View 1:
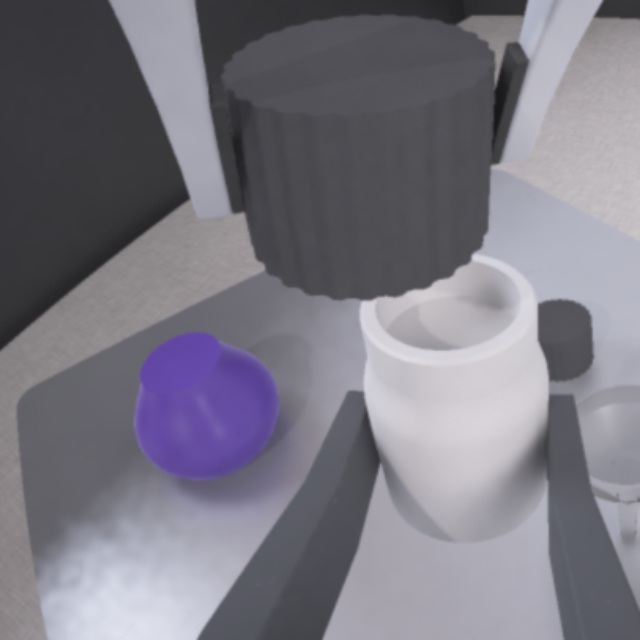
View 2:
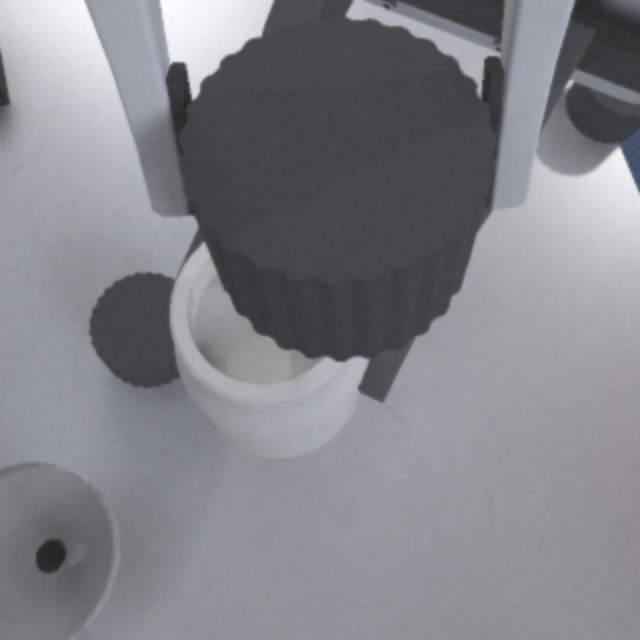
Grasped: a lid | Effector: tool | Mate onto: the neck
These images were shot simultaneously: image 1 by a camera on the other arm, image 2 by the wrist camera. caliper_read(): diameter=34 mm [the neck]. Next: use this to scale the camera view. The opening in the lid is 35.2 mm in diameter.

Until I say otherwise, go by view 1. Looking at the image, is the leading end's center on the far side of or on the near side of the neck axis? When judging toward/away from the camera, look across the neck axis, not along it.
near side
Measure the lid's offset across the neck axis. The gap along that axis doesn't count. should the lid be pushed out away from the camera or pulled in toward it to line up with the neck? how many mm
pushed out away from the camera, 6 mm
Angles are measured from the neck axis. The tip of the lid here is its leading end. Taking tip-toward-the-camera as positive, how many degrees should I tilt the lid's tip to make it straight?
4 degrees
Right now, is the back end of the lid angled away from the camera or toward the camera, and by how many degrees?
Toward the camera, 4 degrees
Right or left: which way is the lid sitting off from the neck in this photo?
left
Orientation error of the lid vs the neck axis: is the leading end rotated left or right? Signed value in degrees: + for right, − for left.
-3
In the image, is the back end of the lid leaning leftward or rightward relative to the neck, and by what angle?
Rightward, 3°
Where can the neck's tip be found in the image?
(447, 301)
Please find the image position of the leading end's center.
(368, 221)
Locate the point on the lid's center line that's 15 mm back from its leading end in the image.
(362, 139)
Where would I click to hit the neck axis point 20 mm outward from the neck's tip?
(439, 210)
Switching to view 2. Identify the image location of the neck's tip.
(266, 304)
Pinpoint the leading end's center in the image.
(343, 237)
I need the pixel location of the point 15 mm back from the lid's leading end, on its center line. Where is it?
(340, 189)
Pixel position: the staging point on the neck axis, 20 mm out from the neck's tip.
(258, 266)
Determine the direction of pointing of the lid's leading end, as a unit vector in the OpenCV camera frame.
[-0.02, 0.52, 0.85]
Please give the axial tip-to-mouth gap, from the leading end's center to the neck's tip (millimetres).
23
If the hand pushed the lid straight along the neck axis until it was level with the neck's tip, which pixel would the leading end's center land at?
(340, 284)
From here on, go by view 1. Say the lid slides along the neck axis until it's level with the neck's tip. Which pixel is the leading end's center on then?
(386, 330)
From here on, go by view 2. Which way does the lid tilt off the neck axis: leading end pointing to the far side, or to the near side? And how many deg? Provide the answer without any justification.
5° to the near side
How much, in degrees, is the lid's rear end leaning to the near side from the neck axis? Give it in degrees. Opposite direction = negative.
-5
